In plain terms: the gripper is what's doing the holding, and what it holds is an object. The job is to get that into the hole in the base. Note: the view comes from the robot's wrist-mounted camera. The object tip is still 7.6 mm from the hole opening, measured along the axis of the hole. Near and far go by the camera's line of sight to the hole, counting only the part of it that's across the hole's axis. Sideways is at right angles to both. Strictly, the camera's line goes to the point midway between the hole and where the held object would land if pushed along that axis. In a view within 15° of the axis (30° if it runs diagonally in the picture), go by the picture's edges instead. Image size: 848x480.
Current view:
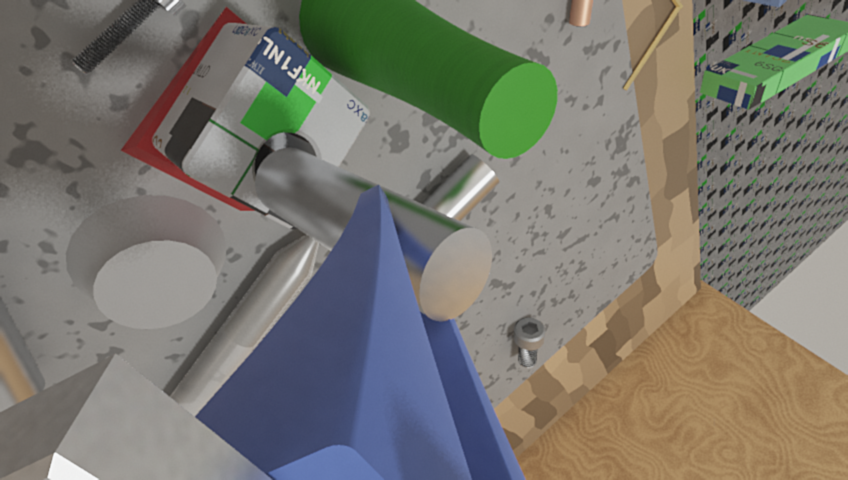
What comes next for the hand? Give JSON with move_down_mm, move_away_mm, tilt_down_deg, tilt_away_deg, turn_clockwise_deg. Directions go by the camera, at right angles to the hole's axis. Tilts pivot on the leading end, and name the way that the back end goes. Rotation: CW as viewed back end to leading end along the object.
{"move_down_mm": -4.4, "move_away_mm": 1.8, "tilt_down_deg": 1, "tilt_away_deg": -2, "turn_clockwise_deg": 0}

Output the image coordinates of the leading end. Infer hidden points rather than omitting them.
(287, 180)

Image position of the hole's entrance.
(288, 166)

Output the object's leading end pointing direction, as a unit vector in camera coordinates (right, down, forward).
[-0.66, -0.34, 0.67]

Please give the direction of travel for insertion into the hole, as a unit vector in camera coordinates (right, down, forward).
[-0.63, -0.35, 0.69]

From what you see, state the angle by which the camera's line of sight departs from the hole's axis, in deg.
28°

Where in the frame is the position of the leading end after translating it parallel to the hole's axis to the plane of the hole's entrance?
(278, 175)

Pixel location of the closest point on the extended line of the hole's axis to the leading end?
(298, 172)
